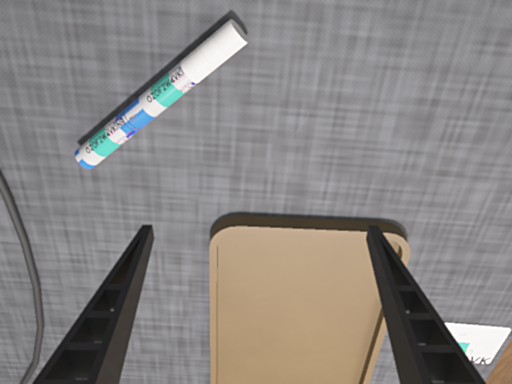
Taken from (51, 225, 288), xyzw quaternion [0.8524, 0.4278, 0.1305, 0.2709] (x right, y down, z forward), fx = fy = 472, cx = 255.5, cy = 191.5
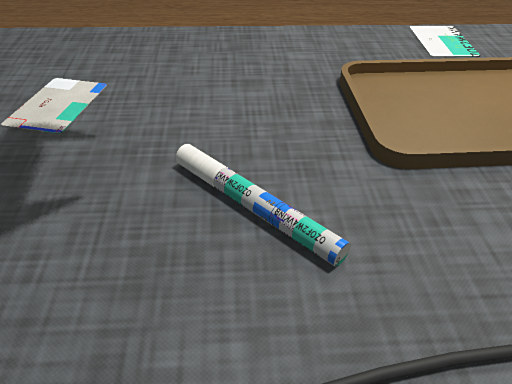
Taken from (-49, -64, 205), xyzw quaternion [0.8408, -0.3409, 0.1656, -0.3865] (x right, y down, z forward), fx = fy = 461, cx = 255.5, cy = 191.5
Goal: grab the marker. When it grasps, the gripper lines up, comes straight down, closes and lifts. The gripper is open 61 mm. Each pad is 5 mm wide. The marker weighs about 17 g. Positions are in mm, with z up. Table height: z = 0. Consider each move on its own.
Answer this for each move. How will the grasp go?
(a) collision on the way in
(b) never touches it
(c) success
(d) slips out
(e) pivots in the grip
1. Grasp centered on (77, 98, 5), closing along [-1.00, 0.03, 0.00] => a
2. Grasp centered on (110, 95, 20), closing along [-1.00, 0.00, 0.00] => b
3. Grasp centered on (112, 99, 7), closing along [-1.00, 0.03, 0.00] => c
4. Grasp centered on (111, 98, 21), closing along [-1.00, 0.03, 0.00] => b
